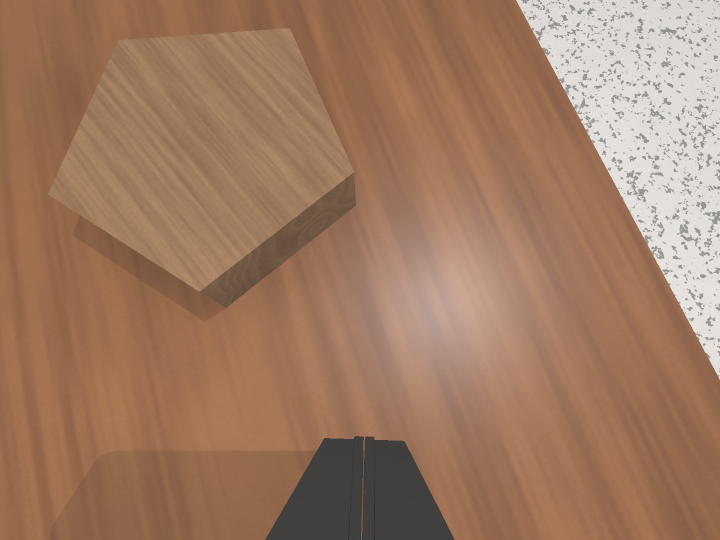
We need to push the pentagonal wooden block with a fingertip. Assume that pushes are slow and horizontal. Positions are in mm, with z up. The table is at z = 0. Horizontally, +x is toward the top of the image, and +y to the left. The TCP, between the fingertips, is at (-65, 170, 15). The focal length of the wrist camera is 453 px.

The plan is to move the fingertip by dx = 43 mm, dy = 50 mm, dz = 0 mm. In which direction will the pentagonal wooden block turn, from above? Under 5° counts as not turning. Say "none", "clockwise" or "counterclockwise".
clockwise

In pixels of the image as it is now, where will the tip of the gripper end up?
(151, 268)
